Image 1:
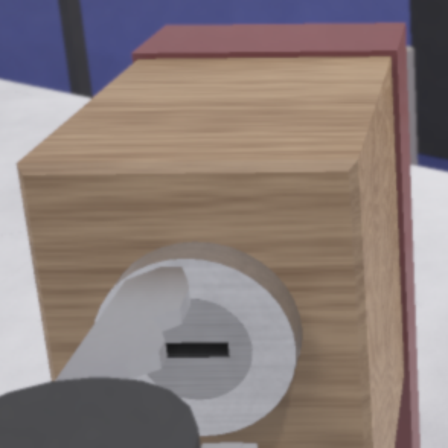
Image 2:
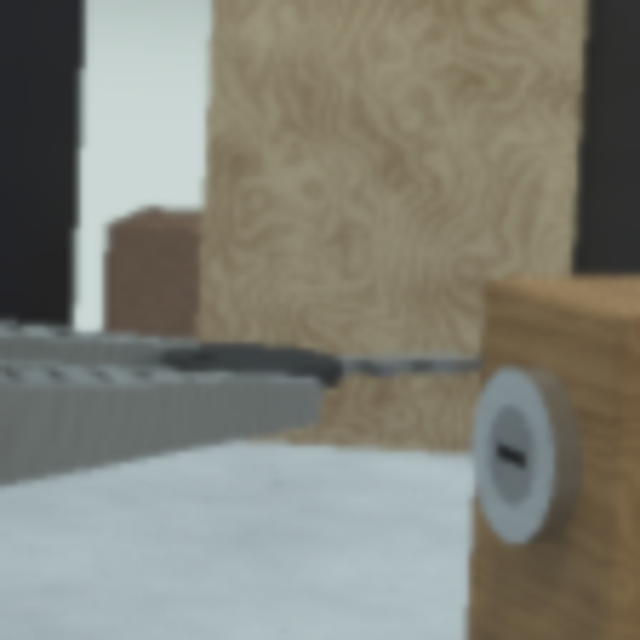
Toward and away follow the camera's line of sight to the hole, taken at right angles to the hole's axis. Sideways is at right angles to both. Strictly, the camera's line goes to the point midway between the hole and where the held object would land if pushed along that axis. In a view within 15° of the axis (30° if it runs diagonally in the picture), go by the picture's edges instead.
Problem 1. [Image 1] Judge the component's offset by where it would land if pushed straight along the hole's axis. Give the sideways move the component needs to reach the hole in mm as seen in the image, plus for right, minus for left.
+6.6 mm
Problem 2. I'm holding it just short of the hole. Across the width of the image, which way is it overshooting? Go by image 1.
To the left.
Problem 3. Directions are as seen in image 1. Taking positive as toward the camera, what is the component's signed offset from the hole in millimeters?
+11.9 mm
